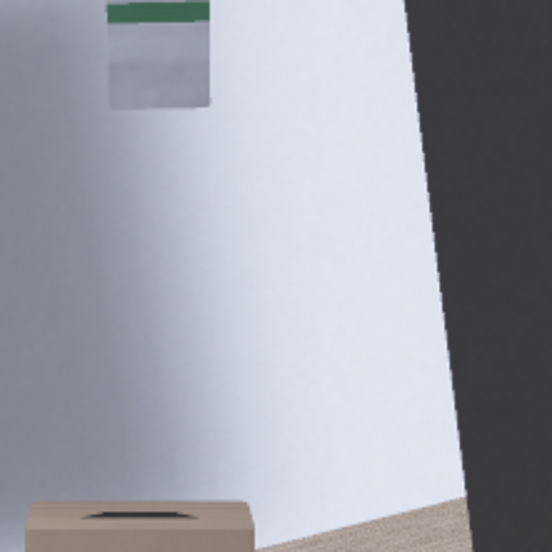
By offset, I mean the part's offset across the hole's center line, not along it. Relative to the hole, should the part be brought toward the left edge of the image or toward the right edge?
It should be brought toward the left edge.

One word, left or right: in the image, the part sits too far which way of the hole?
right
